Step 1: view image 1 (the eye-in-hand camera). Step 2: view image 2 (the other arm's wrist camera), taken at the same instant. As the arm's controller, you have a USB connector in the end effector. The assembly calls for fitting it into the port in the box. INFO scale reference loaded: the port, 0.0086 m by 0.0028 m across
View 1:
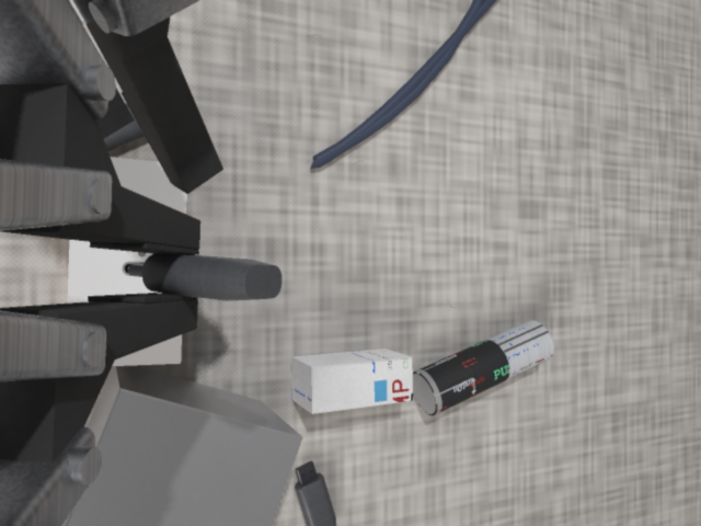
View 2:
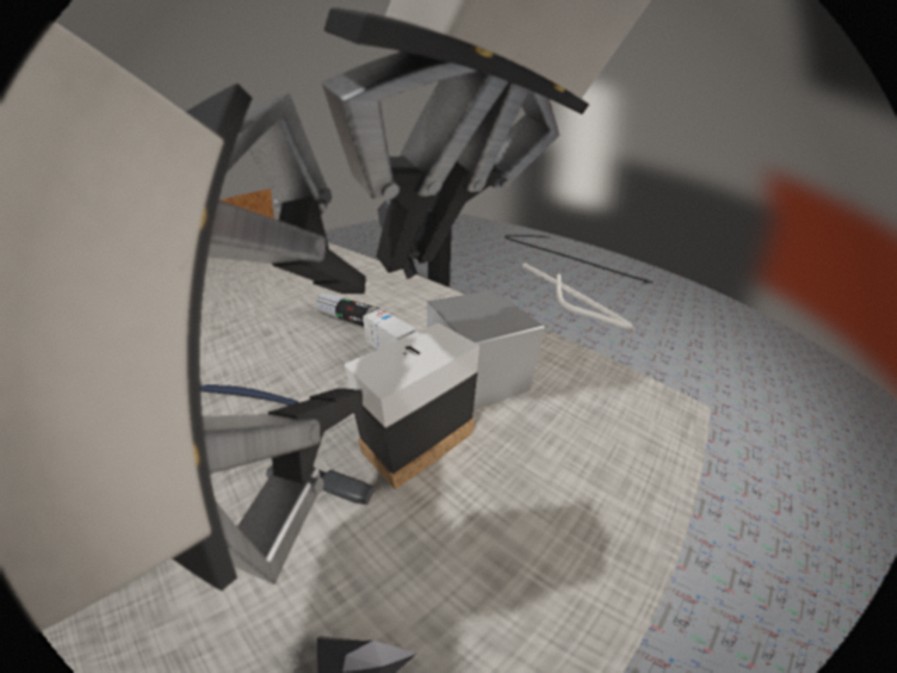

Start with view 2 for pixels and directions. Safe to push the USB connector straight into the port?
Not yet. Tilt the USB connector's rear end 19° to the right and 30° toward the viewer, pivoting on its leading end. Move the USB connector 0.1 cm to the left and 0.2 cm away from the viewer. Then slide it straight in.
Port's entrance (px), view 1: (141, 268)
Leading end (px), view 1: (143, 270)
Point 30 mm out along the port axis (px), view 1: (151, 270)
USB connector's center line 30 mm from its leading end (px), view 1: (252, 280)
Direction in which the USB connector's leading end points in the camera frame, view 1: [-0.86, -0.06, 0.51]
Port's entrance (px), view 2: (412, 350)
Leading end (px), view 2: (413, 276)
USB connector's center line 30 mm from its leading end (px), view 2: (388, 210)
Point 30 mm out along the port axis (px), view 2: (410, 290)
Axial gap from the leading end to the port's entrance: 3.6 cm
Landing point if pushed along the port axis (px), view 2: (415, 352)
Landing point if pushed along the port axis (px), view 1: (133, 267)
